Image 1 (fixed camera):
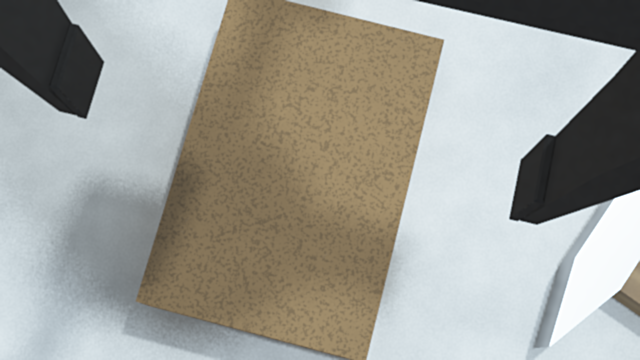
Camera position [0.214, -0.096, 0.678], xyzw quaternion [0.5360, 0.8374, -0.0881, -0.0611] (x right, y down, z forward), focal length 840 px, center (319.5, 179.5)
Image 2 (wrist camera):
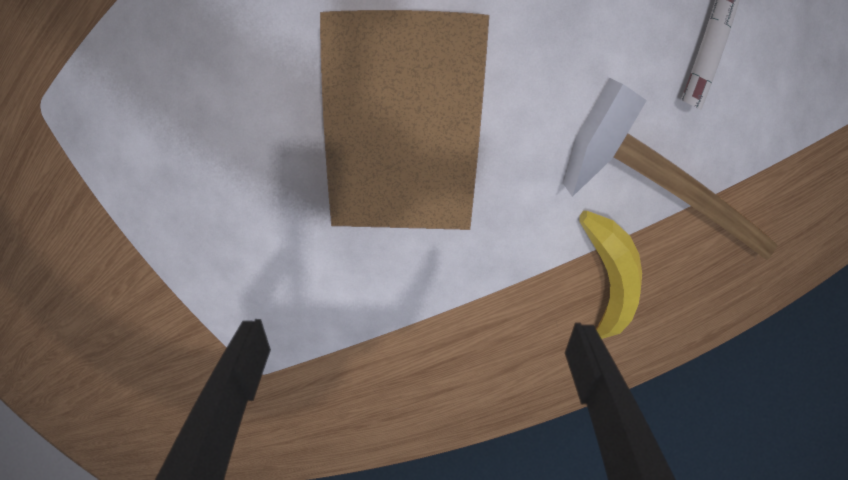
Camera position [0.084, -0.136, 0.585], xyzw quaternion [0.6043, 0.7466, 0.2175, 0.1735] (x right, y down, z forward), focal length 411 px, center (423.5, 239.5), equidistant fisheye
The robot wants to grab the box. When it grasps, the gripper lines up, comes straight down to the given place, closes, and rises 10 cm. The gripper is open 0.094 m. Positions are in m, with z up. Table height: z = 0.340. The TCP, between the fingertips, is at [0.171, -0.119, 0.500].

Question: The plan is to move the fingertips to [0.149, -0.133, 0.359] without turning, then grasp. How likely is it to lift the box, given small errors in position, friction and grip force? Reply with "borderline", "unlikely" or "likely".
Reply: likely

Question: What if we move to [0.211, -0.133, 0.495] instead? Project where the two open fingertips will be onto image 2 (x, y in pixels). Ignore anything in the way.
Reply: [240, 385] and [485, 396]

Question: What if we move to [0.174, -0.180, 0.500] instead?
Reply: [111, 300] and [370, 318]
